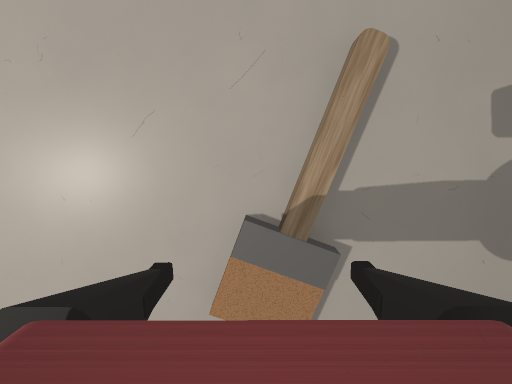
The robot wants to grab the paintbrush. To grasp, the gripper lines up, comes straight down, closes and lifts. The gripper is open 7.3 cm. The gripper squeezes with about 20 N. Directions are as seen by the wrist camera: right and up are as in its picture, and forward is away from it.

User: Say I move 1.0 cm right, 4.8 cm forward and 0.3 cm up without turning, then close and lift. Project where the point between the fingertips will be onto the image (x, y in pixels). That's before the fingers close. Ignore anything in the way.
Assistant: (275, 239)

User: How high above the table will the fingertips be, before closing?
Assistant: 1.9 cm

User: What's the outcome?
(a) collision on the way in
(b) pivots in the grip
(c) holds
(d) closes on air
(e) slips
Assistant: d
